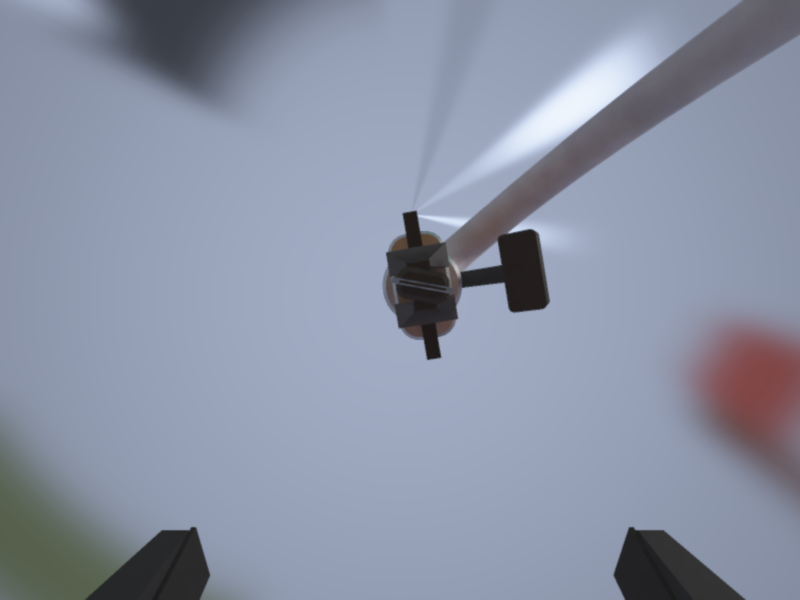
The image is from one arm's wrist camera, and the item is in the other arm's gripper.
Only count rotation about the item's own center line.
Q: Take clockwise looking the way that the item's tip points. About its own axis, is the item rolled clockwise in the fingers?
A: no

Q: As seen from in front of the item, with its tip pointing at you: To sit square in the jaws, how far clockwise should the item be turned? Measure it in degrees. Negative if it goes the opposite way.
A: -19.7
